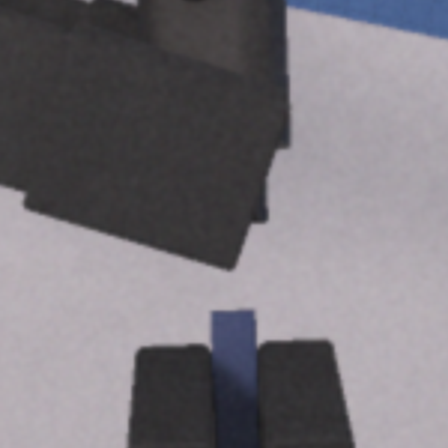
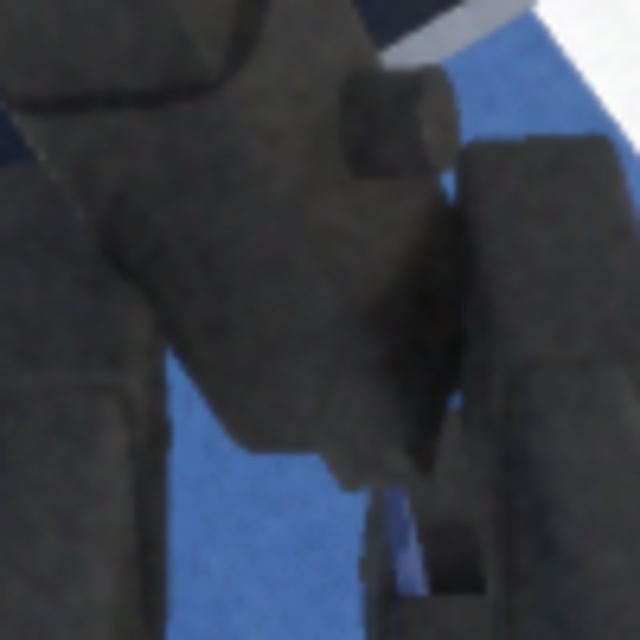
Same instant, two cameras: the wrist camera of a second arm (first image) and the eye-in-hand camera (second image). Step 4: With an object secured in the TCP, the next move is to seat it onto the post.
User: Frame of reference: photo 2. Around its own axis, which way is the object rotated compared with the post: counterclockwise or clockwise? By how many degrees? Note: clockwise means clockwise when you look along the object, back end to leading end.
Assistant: Clockwise, 15°
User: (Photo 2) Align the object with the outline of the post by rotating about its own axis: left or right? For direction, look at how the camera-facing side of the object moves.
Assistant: Right
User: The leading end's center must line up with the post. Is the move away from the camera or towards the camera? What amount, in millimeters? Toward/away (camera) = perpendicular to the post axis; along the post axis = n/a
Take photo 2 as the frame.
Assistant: Away, 1.0 mm
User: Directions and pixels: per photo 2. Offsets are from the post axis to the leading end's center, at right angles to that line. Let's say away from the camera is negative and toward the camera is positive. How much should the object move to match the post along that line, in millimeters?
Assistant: -1.0 mm
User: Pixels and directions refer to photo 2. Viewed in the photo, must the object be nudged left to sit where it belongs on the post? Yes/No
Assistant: Yes
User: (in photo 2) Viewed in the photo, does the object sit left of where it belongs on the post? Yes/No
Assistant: No
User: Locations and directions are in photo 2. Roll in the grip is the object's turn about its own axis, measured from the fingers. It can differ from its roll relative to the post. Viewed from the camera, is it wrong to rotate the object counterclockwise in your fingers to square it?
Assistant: No
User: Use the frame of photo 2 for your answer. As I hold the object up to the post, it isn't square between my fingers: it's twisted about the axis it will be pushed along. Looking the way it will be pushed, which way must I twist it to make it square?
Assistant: Counterclockwise
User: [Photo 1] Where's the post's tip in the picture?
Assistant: (232, 311)
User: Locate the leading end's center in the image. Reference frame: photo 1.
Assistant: (222, 224)
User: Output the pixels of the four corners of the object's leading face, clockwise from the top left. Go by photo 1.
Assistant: (174, 226), (258, 221), (269, 223), (188, 227)
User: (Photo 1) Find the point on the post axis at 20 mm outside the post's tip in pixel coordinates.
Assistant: (226, 151)
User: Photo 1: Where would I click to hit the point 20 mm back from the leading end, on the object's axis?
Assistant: (215, 59)
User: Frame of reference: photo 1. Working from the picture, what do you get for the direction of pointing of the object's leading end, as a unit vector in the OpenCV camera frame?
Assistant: [0.05, 1.00, 0.07]
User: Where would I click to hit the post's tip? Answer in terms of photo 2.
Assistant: (397, 515)
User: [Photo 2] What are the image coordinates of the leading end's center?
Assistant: (400, 421)
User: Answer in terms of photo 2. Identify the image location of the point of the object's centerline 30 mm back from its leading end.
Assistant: (221, 118)
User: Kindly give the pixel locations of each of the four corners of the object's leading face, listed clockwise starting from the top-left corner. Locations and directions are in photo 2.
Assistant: (370, 354), (459, 350), (431, 492), (340, 494)
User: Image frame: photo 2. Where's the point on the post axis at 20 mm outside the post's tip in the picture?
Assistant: (355, 327)
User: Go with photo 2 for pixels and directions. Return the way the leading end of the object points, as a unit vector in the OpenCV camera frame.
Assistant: [0.35, 0.61, 0.71]
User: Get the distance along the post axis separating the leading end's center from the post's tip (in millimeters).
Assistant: 11.3 mm
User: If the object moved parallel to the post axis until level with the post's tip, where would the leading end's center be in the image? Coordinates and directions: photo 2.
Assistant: (422, 523)
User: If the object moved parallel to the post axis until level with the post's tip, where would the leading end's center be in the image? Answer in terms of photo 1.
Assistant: (225, 314)
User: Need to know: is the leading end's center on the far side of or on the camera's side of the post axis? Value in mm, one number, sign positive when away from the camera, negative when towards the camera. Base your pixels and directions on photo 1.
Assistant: -1.6
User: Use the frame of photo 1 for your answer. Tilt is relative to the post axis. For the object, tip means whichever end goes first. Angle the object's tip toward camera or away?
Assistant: away
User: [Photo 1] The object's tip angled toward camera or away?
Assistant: toward
